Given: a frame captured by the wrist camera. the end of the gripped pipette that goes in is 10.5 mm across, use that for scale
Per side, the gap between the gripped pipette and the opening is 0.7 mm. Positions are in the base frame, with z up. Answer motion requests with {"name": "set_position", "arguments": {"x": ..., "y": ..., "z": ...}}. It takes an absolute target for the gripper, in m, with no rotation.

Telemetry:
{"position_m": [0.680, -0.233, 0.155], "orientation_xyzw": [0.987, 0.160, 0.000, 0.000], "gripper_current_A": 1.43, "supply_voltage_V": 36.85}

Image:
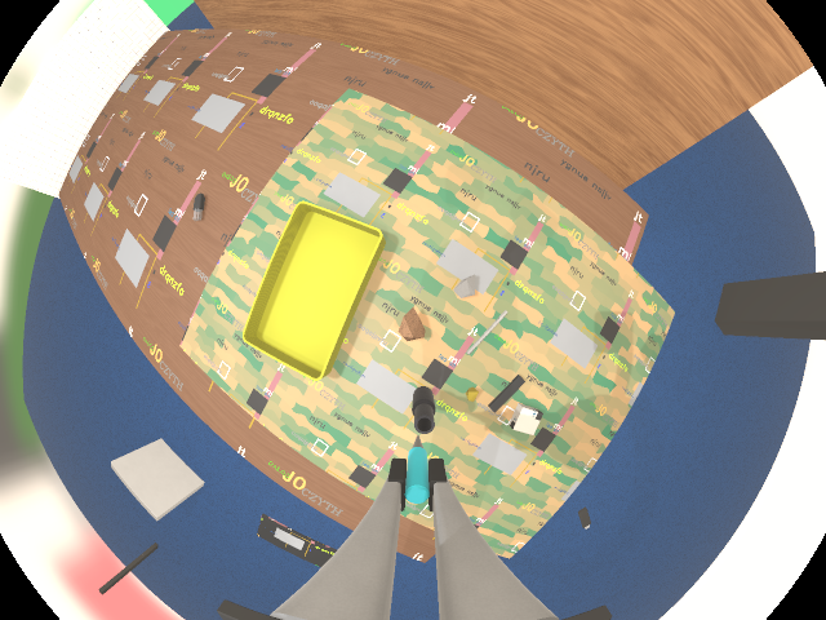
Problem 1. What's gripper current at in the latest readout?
1.43 A
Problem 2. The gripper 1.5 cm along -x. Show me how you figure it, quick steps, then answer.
Now at [0.680, -0.233, 0.155]
Move by [-0.015, 0.000, 0.000]
x: 0.680 - 0.015 = 0.665
y: -0.233 + 0.000 = -0.233
z: 0.155 + 0.000 = 0.155
Final answer: {"name": "set_position", "arguments": {"x": 0.665, "y": -0.233, "z": 0.155}}
